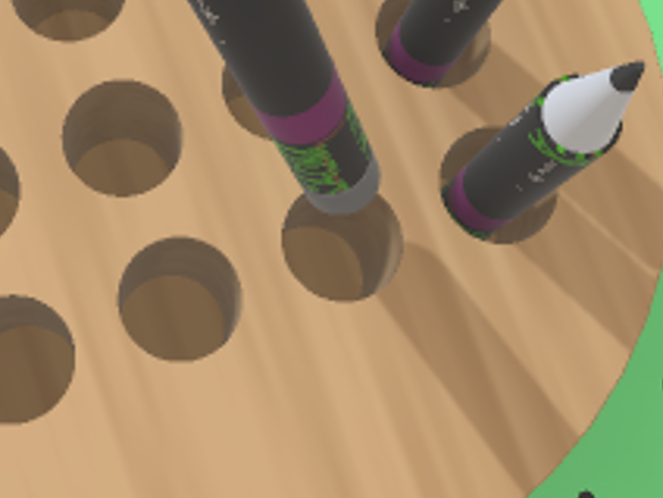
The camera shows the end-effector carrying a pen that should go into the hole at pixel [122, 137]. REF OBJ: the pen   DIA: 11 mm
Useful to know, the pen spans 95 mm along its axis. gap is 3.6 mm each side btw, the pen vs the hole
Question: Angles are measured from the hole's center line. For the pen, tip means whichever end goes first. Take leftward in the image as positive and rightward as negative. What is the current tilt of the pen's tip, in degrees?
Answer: -19°

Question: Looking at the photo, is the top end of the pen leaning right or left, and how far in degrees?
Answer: Left, 19°

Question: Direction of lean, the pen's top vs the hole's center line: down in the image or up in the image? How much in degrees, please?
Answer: Up, 8°

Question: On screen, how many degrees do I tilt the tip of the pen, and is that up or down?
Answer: 8°, up

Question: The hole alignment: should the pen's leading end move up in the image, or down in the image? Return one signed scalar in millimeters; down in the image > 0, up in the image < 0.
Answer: -9

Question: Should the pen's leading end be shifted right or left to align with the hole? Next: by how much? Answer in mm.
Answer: Left, 31 mm

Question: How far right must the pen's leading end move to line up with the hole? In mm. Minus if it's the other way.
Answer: -31

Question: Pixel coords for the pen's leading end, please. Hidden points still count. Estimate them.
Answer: [342, 180]

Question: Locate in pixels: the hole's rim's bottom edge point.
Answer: [121, 196]

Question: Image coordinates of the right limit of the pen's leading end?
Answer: [374, 176]

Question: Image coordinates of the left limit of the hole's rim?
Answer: [61, 136]

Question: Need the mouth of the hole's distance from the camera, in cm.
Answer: 20.8 cm

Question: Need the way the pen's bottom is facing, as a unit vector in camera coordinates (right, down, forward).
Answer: [0.27, 0.41, 0.87]

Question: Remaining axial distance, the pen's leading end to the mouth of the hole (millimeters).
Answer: Unclear when looking along the axis: probably 4 to 26 mm. A look from the side would settle it.

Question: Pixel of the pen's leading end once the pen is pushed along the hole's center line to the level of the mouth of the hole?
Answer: [328, 201]

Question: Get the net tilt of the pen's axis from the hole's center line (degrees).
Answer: 21°
